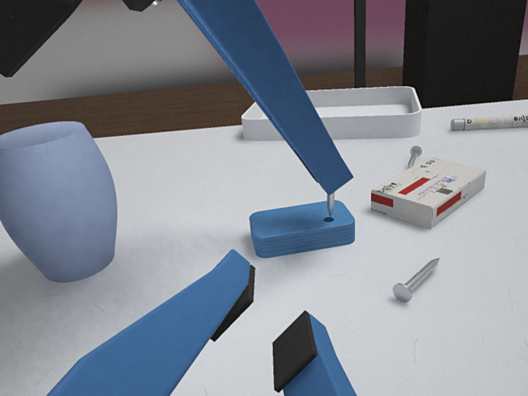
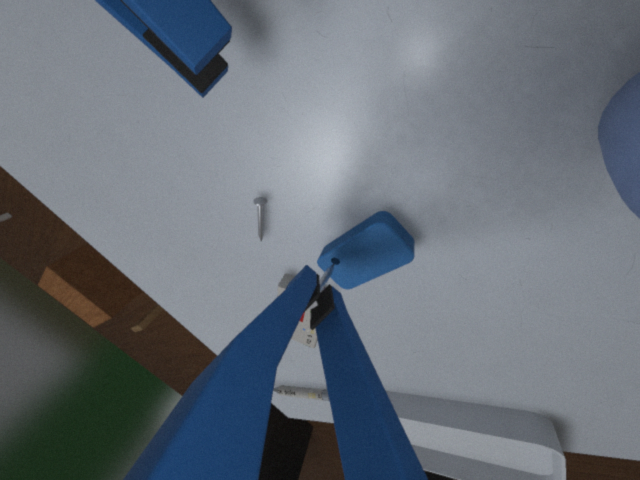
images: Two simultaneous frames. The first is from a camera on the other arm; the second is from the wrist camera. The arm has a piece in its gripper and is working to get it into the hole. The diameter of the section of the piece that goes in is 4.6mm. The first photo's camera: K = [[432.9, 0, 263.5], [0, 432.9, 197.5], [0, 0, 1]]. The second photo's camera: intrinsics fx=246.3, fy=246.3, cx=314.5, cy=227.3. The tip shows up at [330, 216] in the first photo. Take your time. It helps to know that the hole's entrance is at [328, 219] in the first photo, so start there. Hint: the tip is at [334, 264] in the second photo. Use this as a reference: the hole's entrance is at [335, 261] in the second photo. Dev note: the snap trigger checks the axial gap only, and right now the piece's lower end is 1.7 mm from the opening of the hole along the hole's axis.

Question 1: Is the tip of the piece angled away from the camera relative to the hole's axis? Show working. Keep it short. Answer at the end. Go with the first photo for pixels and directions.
If it were straight, the piece would be seen about 62° from end-on
It's seen about 54° from end-on
Its back end leans 62 - 54 = 8° towards the camera, so its tip points away from the camera
Answer: Yes
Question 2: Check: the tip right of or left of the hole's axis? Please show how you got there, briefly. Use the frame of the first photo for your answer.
Tip at [330, 216], hole at [328, 219]
Gap along the axis ≈ 1.7 mm
Pushed straight in, it lands at [330, 218]
Its miss has a component of 1.6 px right
Scale that way ≈ 1.63 px/mm
Offset = 1.6 / 1.63 = 1.0 mm
Answer: Right
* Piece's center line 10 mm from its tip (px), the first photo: [330, 203]
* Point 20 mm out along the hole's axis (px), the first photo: [327, 190]
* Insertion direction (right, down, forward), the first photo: [0.10, 0.90, 0.43]
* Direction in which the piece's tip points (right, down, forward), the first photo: [0.07, 0.84, 0.54]
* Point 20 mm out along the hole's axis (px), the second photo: [327, 281]
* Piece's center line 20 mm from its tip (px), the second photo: [322, 281]
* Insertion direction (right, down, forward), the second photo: [0.33, -0.55, 0.77]
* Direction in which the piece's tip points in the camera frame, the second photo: [0.42, -0.45, 0.79]
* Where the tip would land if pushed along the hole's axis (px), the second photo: [334, 262]
